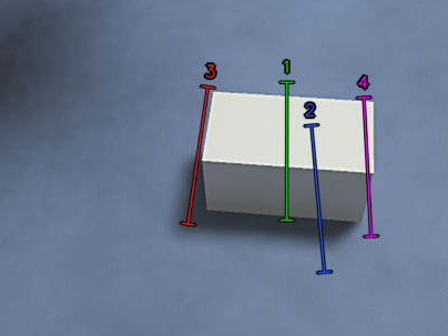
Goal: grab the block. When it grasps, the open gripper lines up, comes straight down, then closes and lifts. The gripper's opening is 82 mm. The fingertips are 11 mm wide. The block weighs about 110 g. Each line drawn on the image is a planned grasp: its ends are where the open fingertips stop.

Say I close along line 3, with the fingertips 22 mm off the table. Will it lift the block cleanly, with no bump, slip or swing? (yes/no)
no
